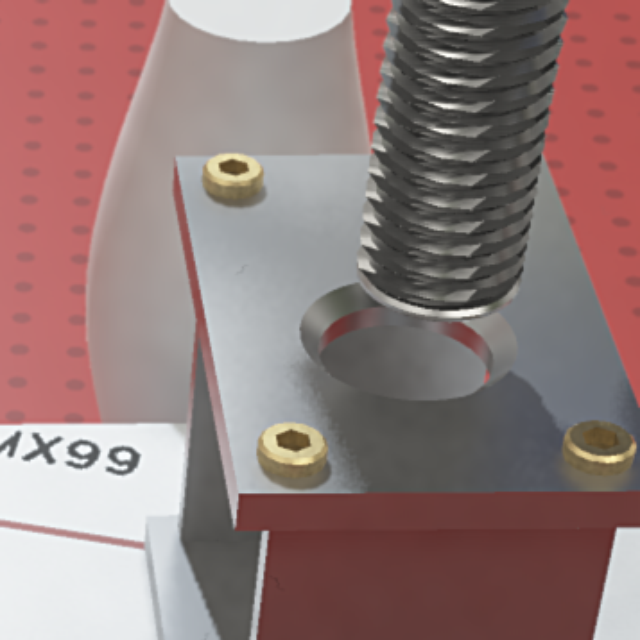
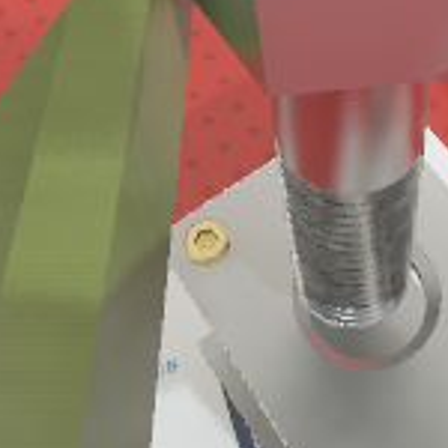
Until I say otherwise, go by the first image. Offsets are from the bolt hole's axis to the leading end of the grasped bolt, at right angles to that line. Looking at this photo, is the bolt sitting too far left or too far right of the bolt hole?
It's sitting too far right.
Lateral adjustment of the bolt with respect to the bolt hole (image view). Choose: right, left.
Left
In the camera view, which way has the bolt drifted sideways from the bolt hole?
To the right
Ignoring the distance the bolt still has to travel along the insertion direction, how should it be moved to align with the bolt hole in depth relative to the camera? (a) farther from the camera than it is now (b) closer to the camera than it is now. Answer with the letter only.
a
